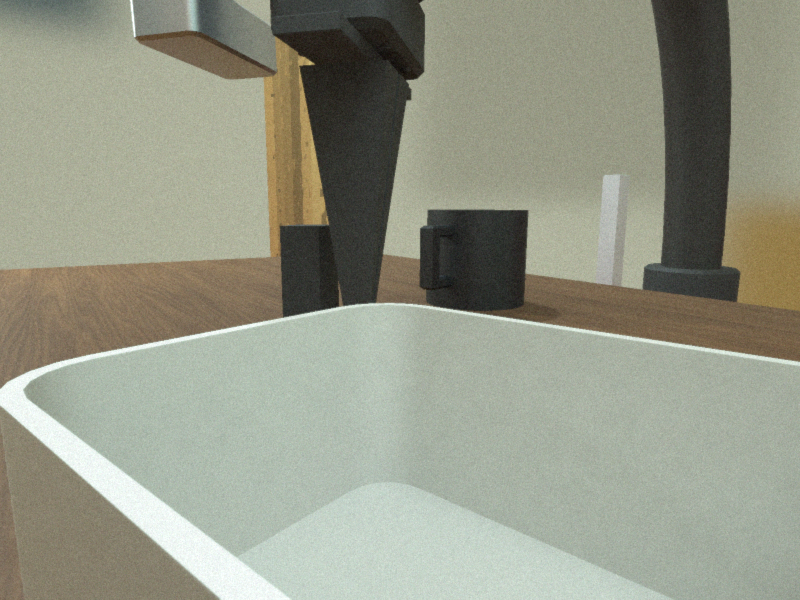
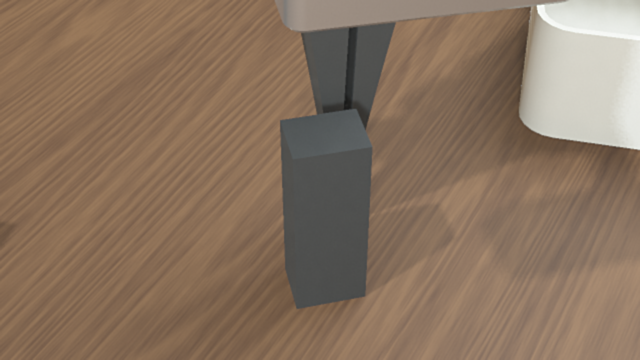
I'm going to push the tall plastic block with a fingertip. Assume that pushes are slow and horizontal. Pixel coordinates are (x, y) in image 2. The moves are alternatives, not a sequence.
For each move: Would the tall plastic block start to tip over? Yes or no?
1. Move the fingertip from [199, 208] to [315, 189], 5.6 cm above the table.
Yes
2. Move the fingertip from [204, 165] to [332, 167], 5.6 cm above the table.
Yes
